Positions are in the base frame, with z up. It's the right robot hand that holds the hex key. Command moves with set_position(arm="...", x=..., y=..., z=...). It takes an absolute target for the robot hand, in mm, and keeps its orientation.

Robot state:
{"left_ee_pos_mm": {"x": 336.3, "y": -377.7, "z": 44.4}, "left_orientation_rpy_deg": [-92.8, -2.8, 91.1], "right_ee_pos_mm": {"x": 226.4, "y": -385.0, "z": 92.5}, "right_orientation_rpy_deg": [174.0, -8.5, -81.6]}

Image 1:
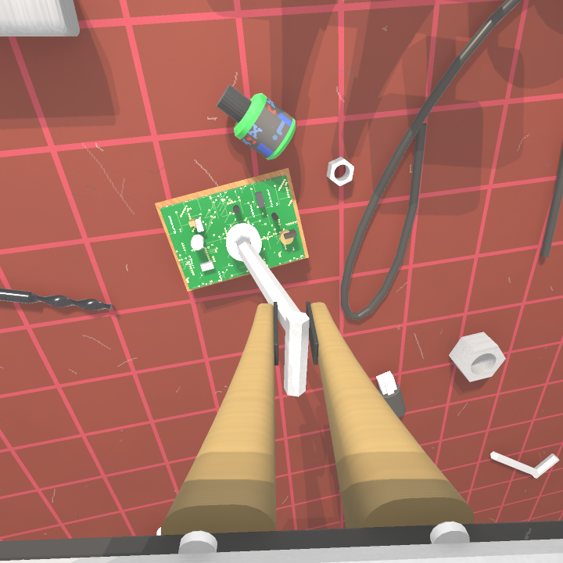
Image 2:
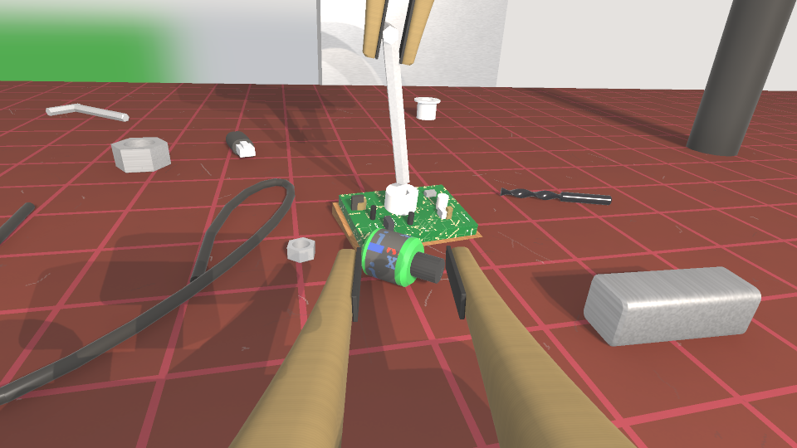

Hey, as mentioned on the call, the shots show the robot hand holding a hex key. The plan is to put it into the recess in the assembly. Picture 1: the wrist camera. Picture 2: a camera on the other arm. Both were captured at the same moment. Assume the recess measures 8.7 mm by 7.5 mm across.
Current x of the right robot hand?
226.4
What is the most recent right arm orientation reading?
[174.0, -8.5, -81.6]
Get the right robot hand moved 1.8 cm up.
set_position(arm="right", x=226.4, y=-385.0, z=110.5)
